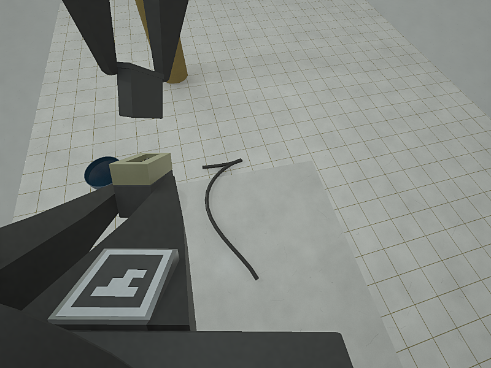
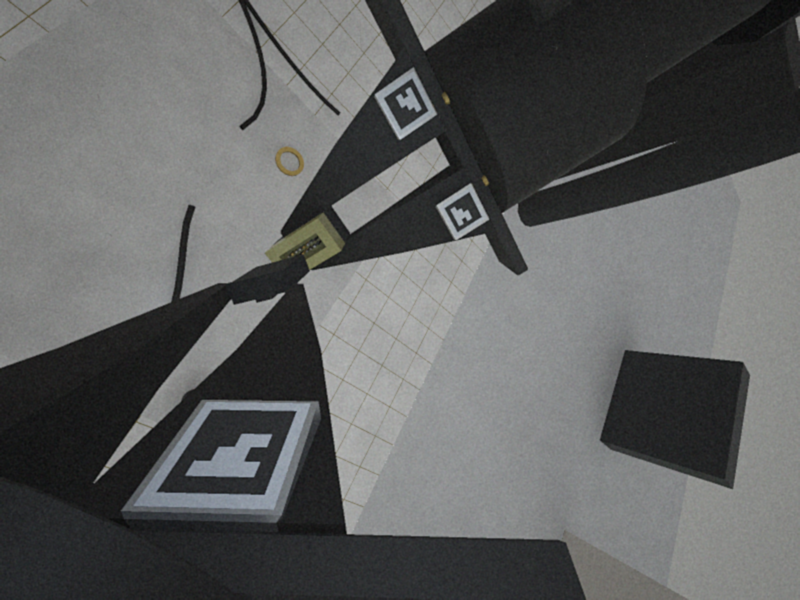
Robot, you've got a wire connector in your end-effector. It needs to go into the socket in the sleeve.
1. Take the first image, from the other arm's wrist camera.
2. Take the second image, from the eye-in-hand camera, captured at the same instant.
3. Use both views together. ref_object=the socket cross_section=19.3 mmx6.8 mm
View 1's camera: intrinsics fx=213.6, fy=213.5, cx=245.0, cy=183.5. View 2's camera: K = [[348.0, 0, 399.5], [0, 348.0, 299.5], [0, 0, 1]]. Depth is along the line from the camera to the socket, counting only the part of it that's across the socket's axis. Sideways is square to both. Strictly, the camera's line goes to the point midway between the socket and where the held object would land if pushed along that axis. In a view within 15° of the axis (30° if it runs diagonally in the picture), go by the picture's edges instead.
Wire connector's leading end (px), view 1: (142, 117)
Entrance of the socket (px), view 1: (143, 157)
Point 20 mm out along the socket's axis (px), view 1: (137, 111)
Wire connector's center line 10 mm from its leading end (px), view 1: (142, 93)
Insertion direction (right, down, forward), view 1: [0.00, 0.95, 0.30]
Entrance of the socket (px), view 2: (302, 251)
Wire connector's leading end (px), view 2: (283, 268)
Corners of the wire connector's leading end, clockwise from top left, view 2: (256, 266), (303, 253), (310, 270), (263, 282)
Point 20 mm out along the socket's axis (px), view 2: (286, 271)
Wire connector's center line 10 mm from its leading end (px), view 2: (271, 277)
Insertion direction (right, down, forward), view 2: [0.03, -0.47, 0.88]
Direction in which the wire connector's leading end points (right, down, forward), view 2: [0.09, -0.39, 0.92]
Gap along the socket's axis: 0.0176 m
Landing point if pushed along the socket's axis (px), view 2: (297, 251)
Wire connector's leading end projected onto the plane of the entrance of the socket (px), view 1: (148, 156)
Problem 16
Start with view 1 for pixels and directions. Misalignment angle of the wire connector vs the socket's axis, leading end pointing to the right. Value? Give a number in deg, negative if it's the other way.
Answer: -6
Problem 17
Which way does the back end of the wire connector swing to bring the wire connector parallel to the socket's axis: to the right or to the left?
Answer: Left
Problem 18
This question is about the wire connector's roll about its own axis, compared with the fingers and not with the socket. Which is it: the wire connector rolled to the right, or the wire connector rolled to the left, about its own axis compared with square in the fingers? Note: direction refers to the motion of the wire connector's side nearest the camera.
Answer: Right
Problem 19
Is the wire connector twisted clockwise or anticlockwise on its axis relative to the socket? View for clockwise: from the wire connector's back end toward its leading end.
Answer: Clockwise
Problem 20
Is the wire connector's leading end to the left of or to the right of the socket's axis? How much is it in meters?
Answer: 0.0018 m right
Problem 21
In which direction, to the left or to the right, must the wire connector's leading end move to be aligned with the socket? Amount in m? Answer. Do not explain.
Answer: 0.0018 m left
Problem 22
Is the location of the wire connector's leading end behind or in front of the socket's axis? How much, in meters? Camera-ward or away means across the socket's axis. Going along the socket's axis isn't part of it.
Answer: 0.0010 m behind
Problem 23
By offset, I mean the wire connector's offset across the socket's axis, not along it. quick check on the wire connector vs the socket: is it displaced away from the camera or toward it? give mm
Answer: away from the camera, 1.0 mm
